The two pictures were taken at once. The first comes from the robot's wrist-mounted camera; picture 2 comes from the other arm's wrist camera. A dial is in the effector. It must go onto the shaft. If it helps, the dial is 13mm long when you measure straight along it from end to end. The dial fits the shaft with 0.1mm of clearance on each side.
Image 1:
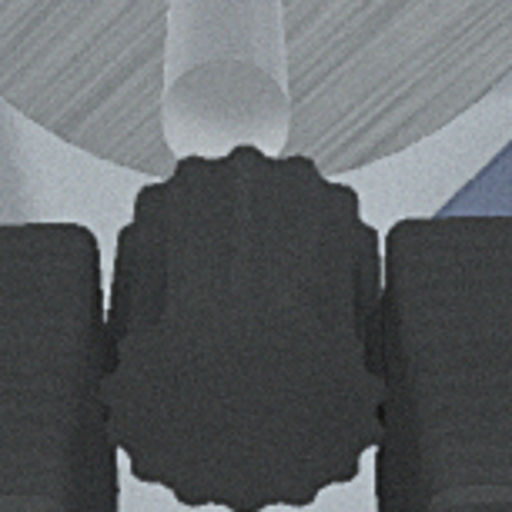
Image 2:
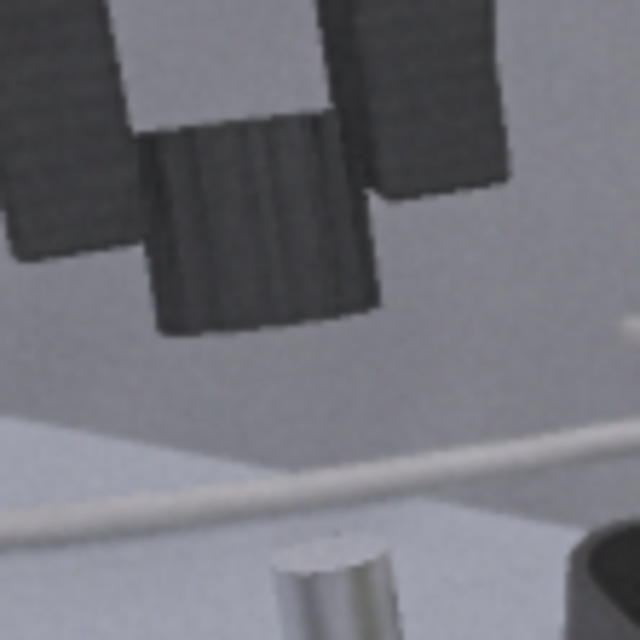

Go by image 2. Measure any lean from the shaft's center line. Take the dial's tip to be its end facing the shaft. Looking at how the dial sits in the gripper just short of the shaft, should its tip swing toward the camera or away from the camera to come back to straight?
Its tip should swing 7° away from the camera.

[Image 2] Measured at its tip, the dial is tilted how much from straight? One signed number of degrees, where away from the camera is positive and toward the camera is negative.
-7°

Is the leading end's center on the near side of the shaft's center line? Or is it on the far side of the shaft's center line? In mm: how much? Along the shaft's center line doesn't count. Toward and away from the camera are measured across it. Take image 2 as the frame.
far side, 0.8 mm
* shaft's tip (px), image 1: (226, 120)
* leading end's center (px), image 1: (248, 260)
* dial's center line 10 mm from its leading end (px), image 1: (244, 370)
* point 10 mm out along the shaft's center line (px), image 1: (226, 191)
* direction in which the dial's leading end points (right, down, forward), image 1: [0.01, -0.74, 0.68]
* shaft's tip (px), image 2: (329, 553)
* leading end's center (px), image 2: (270, 321)
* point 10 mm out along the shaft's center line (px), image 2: (306, 416)
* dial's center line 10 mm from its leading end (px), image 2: (249, 172)
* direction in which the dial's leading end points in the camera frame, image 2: [0.12, 0.97, 0.22]
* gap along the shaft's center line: 16.8 mm
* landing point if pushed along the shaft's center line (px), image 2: (310, 553)
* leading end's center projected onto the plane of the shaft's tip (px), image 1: (245, 133)
